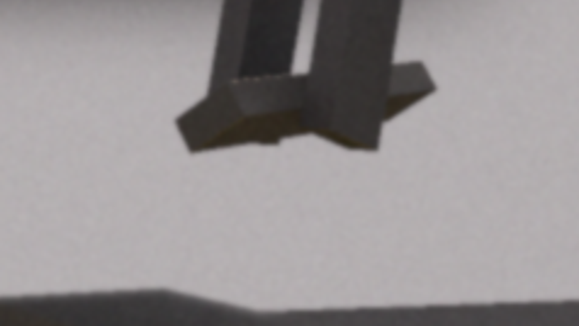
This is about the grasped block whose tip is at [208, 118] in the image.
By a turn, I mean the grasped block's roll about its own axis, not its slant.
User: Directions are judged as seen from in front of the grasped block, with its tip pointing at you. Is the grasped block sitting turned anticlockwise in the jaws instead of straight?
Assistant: Yes
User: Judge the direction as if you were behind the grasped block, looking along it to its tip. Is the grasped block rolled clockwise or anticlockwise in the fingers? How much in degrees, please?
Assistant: Clockwise, 31°
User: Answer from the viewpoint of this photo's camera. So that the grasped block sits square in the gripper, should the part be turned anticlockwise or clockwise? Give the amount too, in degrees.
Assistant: Clockwise, 31°
